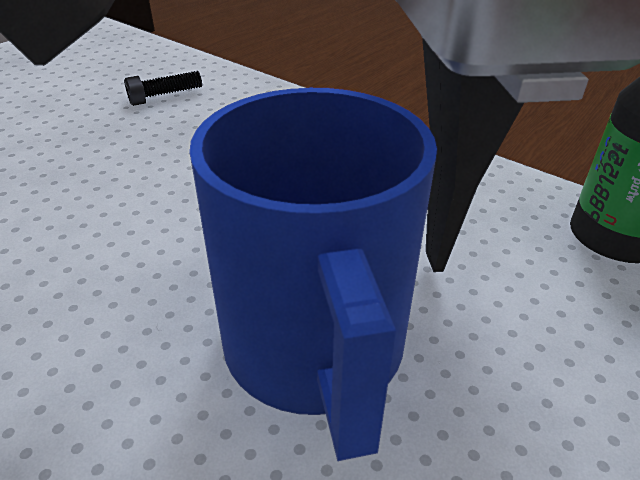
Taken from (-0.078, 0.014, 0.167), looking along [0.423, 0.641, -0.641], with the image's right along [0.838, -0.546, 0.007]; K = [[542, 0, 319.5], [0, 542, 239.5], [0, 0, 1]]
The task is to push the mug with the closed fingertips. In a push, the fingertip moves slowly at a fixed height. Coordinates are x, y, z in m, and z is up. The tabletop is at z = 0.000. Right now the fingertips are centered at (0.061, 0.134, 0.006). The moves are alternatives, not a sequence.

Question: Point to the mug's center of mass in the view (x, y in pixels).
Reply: (317, 276)

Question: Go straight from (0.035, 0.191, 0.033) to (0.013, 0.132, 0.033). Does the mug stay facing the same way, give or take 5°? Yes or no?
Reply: No

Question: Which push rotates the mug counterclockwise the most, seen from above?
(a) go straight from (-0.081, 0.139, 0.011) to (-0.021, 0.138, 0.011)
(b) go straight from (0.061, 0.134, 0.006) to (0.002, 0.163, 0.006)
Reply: (b)

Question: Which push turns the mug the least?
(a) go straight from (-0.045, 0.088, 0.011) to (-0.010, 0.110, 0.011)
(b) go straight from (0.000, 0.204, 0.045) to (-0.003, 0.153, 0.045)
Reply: (b)
